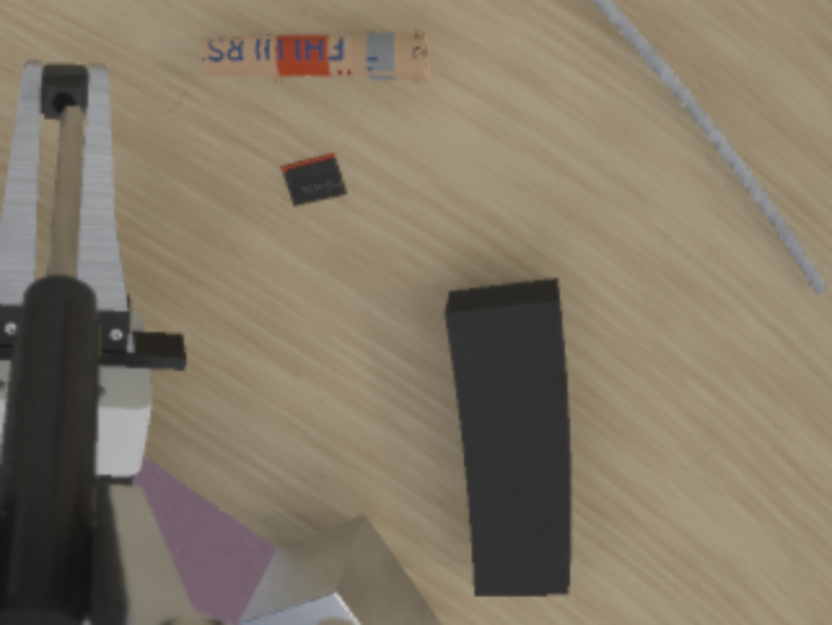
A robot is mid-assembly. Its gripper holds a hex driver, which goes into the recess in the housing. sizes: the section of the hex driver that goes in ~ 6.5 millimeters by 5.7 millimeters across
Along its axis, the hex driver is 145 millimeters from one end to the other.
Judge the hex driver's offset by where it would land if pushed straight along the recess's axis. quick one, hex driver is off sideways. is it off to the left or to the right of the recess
to the right

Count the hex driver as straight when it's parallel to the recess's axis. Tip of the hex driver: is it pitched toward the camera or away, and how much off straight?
Toward, 16.0°

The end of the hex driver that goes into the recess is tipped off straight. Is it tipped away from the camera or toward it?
toward

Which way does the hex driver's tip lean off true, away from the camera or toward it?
Toward
